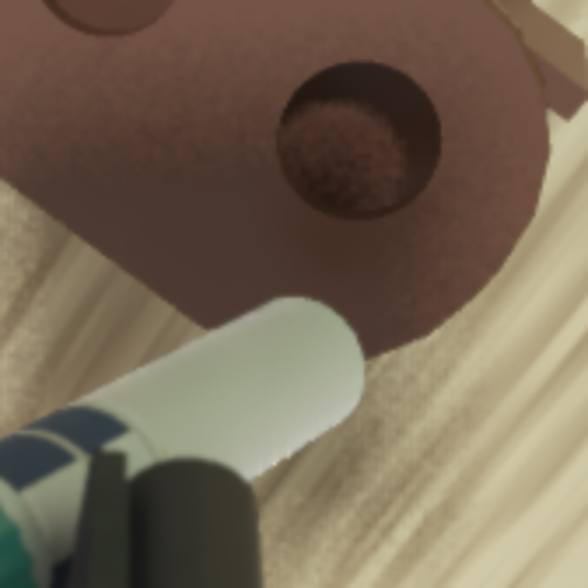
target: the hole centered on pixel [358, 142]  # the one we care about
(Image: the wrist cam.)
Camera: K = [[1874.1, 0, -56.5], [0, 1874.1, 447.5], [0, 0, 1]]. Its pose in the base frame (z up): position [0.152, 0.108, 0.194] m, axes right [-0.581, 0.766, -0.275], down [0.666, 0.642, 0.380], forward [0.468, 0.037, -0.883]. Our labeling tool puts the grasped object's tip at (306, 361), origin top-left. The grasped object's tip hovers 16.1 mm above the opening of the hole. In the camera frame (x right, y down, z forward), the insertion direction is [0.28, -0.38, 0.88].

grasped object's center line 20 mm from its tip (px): (180, 433)
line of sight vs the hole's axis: 14 degrees
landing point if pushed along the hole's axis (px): (324, 300)
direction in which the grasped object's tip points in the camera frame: [0.61, -0.30, 0.73]

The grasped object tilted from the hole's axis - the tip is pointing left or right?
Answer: right

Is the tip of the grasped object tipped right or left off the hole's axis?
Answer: right
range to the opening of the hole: 16.9 cm

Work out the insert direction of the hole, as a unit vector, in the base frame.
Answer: [0.00, 0.00, -1.00]

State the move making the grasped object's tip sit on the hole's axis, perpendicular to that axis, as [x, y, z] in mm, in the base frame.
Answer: [-12.7, -7.5, 0.0]

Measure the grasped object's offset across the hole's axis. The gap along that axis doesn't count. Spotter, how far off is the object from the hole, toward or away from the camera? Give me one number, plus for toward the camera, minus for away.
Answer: -15 mm

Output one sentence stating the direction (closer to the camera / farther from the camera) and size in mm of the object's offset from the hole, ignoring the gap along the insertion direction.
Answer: The object is 15 mm farther from the camera.
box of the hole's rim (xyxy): [276, 61, 441, 220]

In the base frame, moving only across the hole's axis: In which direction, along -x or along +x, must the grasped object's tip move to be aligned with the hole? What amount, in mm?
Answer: 13 mm -x
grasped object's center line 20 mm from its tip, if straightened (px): (277, 454)
